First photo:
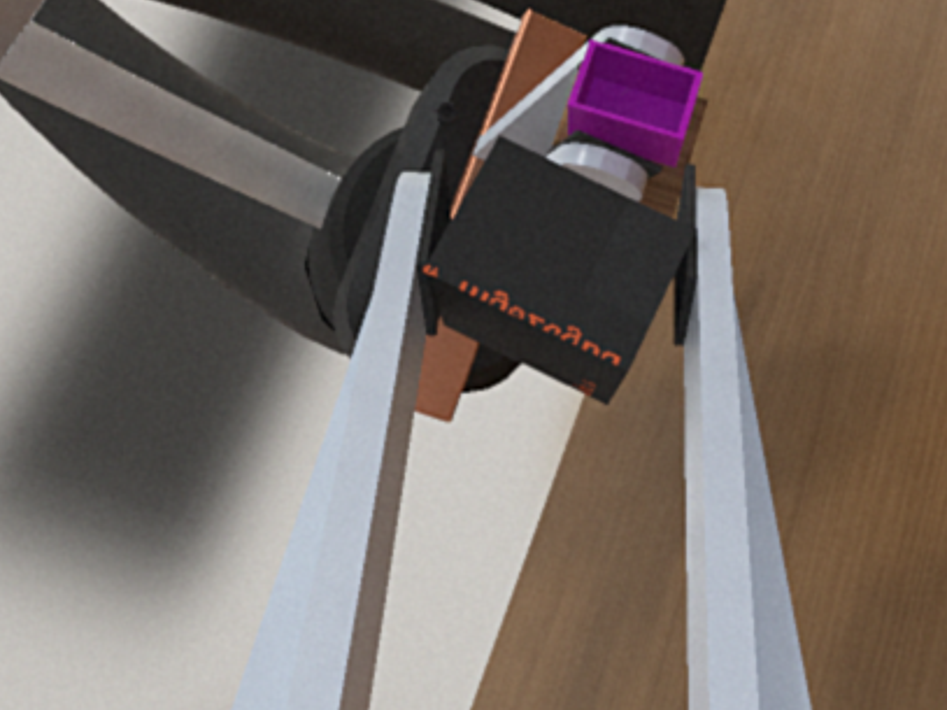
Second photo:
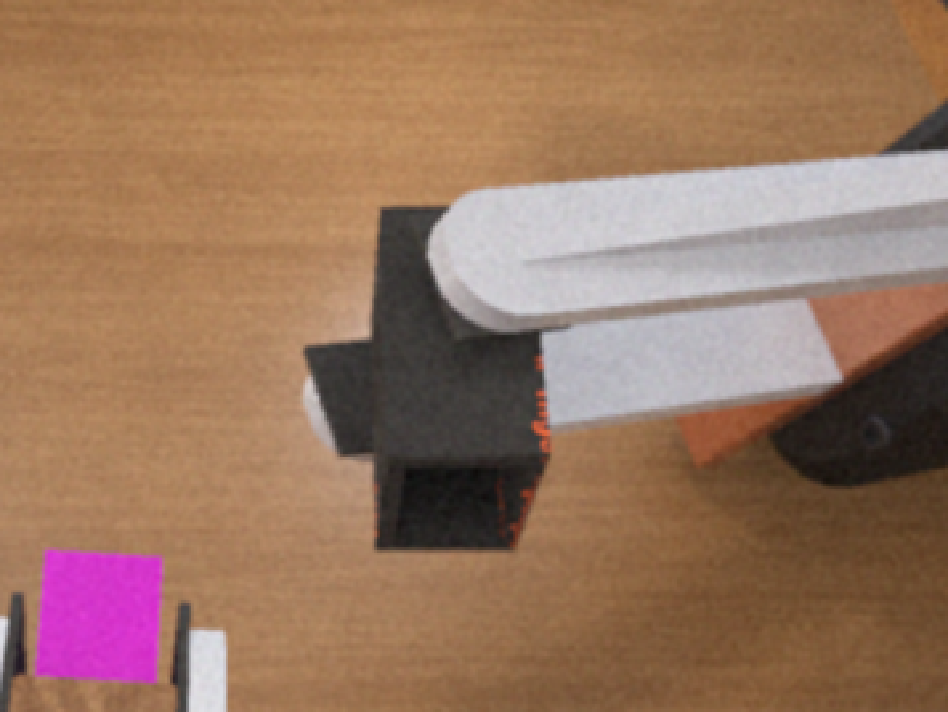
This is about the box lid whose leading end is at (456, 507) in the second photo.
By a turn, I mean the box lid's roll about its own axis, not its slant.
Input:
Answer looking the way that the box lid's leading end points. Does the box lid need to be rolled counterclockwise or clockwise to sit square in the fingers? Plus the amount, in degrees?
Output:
Counterclockwise, 23°
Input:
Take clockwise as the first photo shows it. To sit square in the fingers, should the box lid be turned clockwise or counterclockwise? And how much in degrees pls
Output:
Counterclockwise, 23°
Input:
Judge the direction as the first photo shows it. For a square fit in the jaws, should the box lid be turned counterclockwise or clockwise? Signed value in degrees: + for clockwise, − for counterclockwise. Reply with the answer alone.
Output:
-23
